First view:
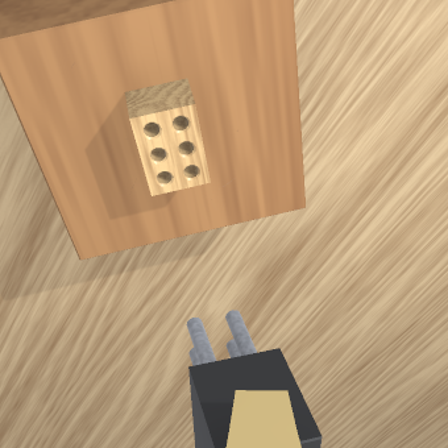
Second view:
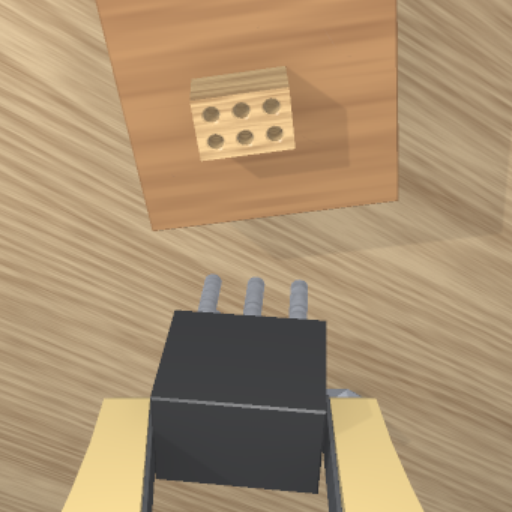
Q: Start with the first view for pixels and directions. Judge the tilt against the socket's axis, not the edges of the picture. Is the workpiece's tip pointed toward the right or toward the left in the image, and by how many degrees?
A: Toward the left, 5°
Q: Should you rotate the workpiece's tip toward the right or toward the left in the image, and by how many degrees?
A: Toward the right, 5°
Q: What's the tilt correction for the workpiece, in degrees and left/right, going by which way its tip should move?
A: 5° right
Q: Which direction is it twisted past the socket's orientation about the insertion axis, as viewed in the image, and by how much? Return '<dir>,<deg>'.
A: clockwise,8
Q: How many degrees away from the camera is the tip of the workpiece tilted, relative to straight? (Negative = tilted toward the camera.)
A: 6°
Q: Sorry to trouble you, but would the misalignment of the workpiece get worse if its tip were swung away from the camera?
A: Yes
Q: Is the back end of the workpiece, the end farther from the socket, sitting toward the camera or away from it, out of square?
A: Toward the camera
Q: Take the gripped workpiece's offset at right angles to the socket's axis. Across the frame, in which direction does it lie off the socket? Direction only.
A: left
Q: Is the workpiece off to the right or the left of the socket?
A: It's off to the left.
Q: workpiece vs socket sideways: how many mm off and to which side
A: 1 mm, left
